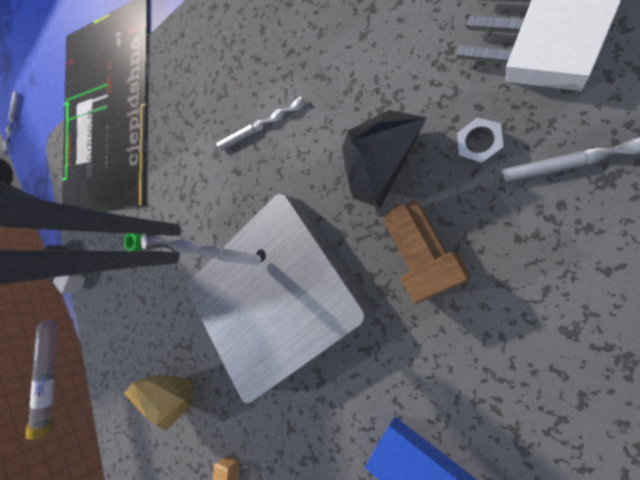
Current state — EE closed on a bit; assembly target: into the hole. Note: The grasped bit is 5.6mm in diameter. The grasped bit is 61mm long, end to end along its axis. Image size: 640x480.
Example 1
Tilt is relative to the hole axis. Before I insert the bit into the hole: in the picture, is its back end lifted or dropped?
Lifted
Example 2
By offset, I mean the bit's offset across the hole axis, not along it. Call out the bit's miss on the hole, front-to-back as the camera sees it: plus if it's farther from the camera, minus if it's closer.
-1.1 mm
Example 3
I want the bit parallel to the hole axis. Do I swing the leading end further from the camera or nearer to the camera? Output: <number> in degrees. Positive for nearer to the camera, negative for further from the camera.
-1
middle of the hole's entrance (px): (260, 255)
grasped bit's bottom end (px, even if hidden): (257, 260)
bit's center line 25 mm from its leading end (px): (220, 254)
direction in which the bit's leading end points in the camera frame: [0.47, 0.16, 0.87]
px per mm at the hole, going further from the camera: 1.6
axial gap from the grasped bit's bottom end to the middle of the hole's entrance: 0.46 cm
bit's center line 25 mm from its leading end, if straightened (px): (220, 261)
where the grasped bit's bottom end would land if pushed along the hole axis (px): (262, 260)
